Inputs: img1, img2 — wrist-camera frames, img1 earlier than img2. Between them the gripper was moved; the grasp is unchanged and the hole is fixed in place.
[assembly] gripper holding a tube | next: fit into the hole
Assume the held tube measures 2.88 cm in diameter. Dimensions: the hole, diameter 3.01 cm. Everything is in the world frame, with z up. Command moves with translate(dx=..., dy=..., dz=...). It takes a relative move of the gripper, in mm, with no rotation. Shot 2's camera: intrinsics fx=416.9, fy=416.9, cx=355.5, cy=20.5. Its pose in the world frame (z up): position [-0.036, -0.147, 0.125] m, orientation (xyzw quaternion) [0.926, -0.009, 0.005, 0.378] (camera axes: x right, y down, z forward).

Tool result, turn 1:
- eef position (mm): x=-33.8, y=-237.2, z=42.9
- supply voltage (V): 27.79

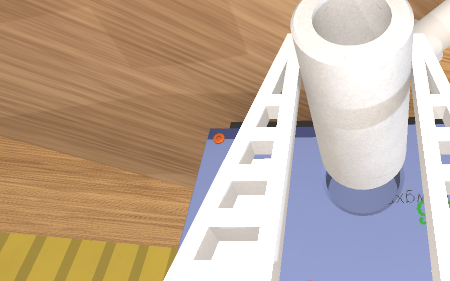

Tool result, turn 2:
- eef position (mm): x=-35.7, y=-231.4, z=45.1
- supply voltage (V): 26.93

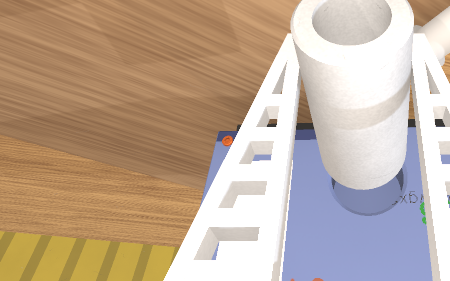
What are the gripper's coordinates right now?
x=-35.7, y=-231.4, z=45.1
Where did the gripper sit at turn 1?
x=-33.8, y=-237.2, z=42.9
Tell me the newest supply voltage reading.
26.93 V
